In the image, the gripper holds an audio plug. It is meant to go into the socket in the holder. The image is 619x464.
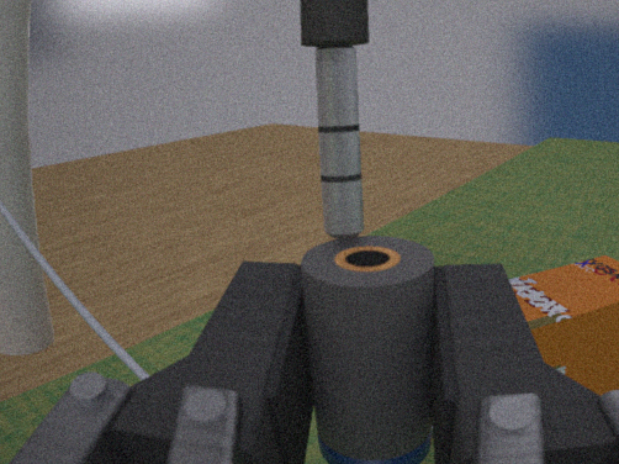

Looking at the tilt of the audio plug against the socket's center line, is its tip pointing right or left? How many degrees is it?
Right, 1°
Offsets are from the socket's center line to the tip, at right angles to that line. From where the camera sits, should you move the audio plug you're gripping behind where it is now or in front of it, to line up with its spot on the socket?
In front
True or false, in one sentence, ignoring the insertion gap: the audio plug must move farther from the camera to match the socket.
False, it must not move farther from the camera.
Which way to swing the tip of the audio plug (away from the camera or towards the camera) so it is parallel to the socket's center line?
Away
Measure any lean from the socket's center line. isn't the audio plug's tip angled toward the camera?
yes
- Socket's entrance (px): [367, 258]
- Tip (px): [344, 235]
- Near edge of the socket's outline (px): [368, 267]
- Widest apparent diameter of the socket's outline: 45 px
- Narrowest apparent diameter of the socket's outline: 17 px
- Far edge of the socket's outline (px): [366, 250]
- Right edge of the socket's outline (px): [390, 257]
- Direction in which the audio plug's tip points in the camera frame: [0.04, 1.00, 0.05]
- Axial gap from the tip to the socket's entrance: 0.001 m
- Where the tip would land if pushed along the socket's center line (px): [344, 242]
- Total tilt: 6°
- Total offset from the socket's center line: 0.008 m
